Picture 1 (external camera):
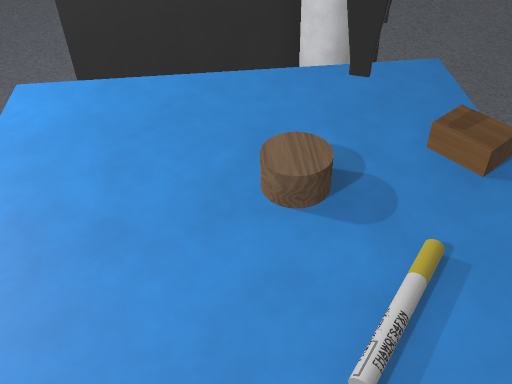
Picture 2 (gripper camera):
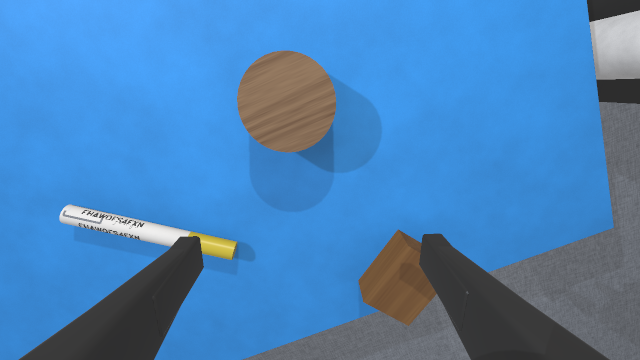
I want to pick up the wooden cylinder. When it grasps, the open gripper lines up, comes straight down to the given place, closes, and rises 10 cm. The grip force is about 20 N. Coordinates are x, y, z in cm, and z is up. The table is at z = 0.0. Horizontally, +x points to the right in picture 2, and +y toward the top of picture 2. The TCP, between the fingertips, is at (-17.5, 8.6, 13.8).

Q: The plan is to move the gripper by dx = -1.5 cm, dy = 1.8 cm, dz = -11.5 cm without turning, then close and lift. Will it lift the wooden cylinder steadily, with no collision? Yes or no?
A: No

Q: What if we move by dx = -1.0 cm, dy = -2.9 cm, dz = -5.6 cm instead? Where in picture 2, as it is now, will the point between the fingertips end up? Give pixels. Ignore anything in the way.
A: (295, 244)

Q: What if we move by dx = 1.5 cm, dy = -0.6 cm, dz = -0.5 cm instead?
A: (349, 256)
